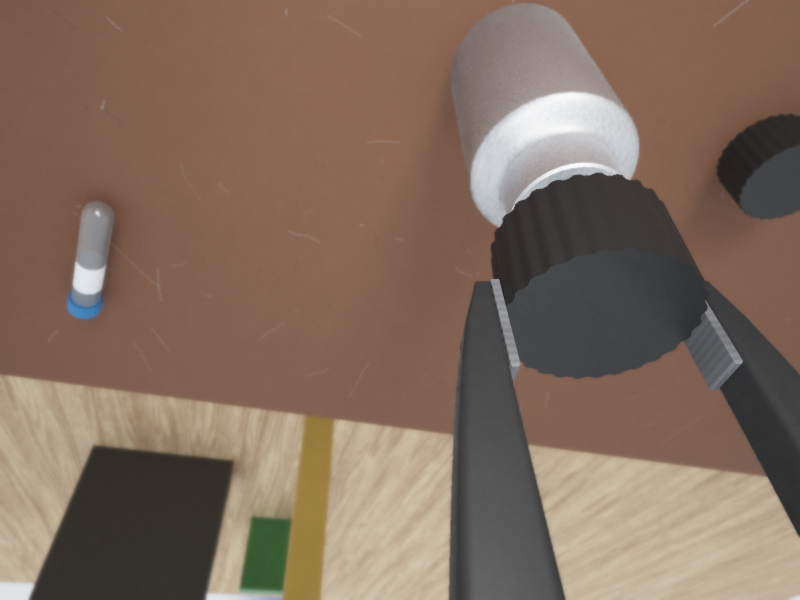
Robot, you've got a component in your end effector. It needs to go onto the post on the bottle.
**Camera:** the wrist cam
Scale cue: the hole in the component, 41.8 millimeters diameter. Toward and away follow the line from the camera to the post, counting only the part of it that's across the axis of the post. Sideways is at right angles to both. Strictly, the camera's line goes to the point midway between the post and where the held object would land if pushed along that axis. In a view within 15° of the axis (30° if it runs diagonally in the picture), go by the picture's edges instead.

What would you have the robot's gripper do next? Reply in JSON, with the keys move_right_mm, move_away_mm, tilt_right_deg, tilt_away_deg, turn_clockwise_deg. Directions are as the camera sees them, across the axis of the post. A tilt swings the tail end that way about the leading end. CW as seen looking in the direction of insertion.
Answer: {"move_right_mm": 1.3, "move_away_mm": 15.4, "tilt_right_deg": 2, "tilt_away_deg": 2, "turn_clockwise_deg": 0}
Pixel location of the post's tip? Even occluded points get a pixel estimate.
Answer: (569, 216)
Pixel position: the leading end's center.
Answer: (576, 246)
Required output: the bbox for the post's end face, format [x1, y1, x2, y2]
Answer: [512, 166, 629, 258]
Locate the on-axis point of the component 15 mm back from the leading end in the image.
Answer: (588, 284)
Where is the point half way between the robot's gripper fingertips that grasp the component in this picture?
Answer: (585, 293)
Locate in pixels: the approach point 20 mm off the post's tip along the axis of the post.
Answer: (585, 256)
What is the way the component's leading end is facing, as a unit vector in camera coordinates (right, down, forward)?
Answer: [0.03, -0.73, 0.68]
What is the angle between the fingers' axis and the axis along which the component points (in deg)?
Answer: 5
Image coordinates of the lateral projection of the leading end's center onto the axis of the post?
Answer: (594, 279)
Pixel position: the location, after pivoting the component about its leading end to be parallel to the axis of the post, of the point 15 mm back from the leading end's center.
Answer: (591, 285)
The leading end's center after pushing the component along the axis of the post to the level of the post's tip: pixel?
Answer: (552, 184)
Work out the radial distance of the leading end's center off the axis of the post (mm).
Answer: 15.4
